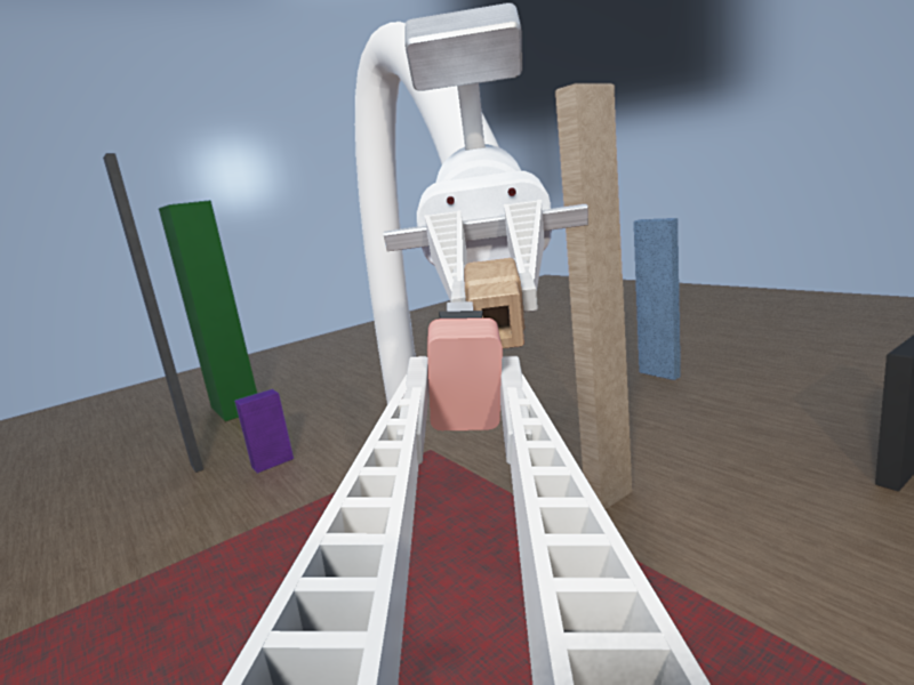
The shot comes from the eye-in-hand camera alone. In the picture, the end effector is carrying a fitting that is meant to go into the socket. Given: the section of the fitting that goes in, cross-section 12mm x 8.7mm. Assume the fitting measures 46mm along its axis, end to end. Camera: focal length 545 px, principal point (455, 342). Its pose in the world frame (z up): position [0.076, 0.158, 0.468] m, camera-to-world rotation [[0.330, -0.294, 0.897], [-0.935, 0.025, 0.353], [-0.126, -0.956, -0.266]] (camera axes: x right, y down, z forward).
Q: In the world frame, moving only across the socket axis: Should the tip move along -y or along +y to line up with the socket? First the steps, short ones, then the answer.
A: Move right ≈ 13.1 mm, along [0.31, -0.95, -0.06]
Move farther from the camera ≈ 3.5 mm, along [0.18, 0.12, -0.98]
y: 13.1 × -0.95 + 3.5 × 0.12 = -12.0 mm
=> -y
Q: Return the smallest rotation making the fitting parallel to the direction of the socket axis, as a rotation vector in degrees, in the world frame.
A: [0, 0, -2]
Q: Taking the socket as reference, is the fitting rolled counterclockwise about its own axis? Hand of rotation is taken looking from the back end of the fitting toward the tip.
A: no
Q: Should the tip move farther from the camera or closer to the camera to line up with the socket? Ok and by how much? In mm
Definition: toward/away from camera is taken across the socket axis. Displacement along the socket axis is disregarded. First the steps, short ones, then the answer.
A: Tip at (459, 317), socket at (497, 323)
Gap along the axis ≈ 0.3 mm
Pushed straight in, it lands at (459, 316)
Its miss has a component of 8.8 px closer to the camera
Scale that way ≈ 2.53 px/mm
Offset = 8.8 / 2.53 = 3.5 mm
=> farther, 3.5 mm
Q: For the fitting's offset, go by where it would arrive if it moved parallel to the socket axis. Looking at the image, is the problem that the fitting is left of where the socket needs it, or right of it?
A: It's left of it.
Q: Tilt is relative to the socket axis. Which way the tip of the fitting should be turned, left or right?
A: It should be turned to the right.
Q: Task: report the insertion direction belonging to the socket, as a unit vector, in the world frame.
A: [0.93, 0.29, 0.21]
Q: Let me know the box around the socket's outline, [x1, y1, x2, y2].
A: [481, 305, 512, 340]
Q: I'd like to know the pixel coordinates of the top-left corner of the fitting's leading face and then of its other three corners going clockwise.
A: (447, 302), (471, 302), (471, 331), (448, 331)
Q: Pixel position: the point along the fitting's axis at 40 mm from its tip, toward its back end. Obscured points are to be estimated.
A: (464, 374)
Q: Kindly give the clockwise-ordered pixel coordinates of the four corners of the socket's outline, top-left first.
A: (481, 308), (508, 305), (512, 337), (485, 340)
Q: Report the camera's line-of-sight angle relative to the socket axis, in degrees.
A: 26°
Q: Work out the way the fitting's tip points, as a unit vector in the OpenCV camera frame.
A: [-0.02, -0.46, 0.89]
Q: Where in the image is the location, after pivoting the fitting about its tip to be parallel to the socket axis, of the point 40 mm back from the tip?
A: (459, 375)
